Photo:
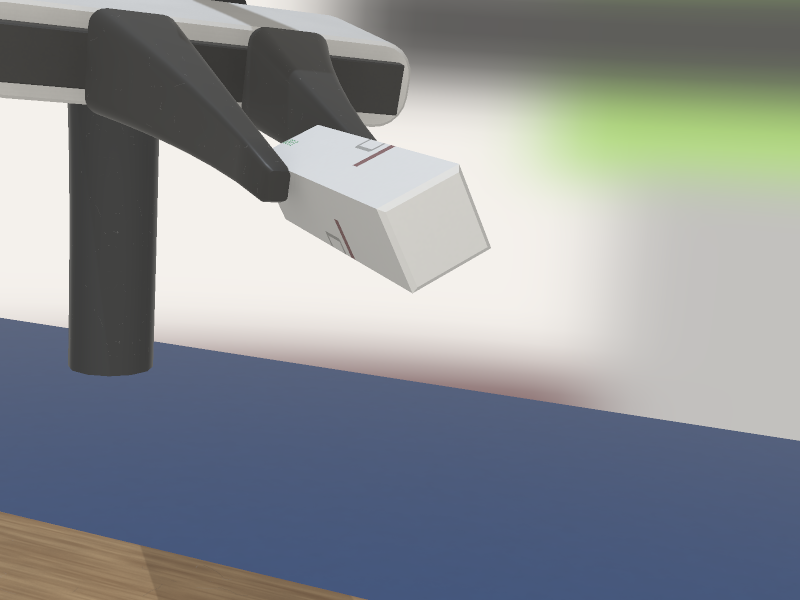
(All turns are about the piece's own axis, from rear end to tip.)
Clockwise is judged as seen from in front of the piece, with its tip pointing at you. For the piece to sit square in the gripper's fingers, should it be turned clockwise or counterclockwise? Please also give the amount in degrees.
Clockwise, 29.9 degrees
